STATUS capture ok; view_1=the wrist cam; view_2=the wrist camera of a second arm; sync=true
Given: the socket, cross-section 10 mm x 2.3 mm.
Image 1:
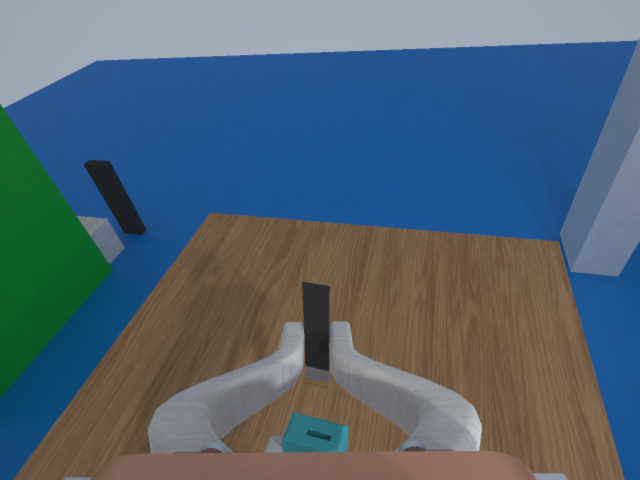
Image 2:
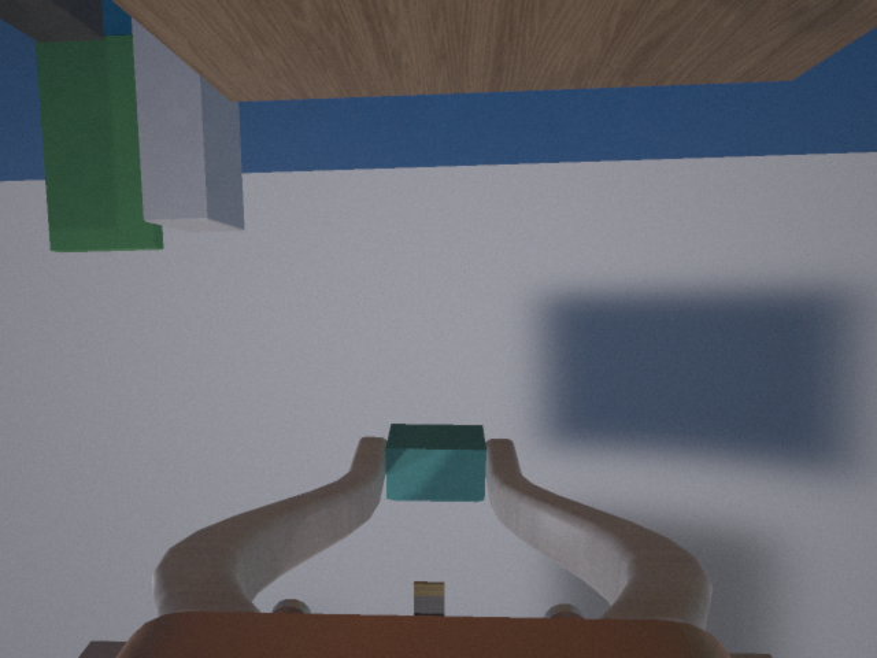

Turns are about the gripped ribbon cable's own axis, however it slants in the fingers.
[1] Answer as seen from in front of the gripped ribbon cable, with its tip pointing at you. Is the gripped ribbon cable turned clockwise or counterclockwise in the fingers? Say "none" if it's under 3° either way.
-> counterclockwise
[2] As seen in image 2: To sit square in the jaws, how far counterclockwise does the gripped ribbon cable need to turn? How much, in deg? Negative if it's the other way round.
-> -16.5
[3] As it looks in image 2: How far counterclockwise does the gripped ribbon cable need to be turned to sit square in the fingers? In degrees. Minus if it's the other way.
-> -16.5
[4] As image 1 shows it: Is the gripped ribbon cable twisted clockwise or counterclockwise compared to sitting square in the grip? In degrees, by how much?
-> clockwise, 16.5°
